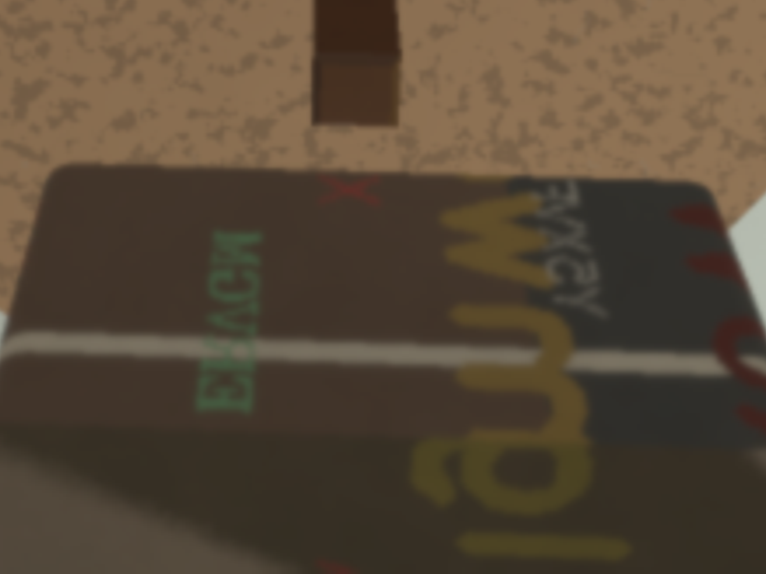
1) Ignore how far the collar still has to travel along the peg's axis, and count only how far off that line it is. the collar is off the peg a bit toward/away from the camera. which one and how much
toward, 0.7 mm
